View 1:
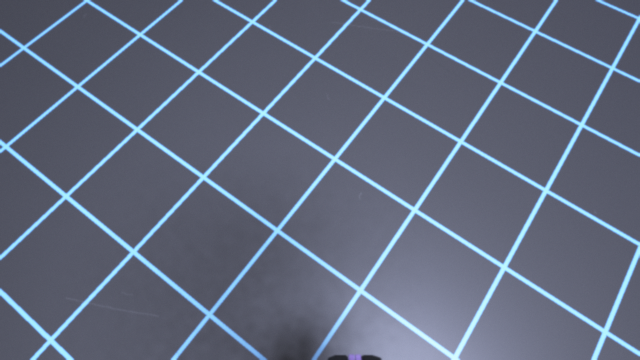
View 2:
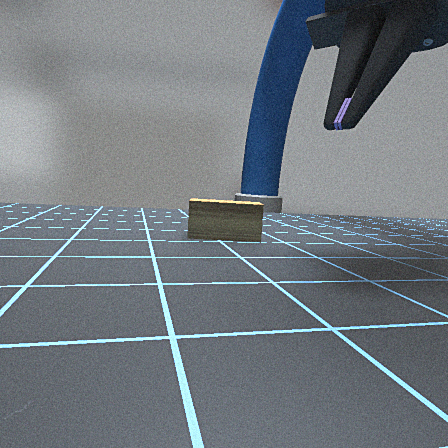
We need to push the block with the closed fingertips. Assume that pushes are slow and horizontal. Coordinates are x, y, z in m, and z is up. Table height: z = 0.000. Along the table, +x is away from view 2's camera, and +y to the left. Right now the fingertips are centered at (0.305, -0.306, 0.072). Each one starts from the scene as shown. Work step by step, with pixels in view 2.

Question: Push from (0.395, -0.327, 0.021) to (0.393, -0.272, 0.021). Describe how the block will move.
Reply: Center of mass: (224, 219)
Path: (320, 217) to (247, 213)
Looking along the push, its line passes 0.011 m left of the center of mass.
Pushing on the left turns it clockwise.
Answer: It slides, and turns clockwise by about 10° (seen from above).

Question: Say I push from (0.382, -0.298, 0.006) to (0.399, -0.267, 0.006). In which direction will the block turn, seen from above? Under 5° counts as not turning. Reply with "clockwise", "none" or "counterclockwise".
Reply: Center of mass: (224, 219)
Path: (282, 236) to (239, 230)
Looking along the push, its line passes 0.001 m right of the center of mass.
That leaves almost no lever to turn it.
Answer: none

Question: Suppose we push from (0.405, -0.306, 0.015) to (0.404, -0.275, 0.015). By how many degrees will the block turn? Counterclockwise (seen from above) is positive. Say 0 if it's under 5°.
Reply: Center of mass: (224, 219)
Path: (289, 221) to (249, 219)
The line of the push goes through the center of mass.
That leaves almost no lever to turn it.
Answer: 0

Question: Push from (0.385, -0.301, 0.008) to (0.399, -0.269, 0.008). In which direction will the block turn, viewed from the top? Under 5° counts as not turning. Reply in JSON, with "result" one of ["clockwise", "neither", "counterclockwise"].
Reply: Center of mass: (224, 219)
Path: (287, 234) to (241, 228)
Looking along the push, its line passes 0.001 m right of the center of mass.
That leaves almost no lever to turn it.
Answer: {"result": "neither"}

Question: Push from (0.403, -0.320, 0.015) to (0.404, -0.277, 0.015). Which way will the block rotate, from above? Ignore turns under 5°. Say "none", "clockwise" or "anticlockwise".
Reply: Center of mass: (224, 219)
Path: (308, 223) to (252, 220)
The line of the push goes through the center of mass.
That leaves almost no lever to turn it.
Answer: none
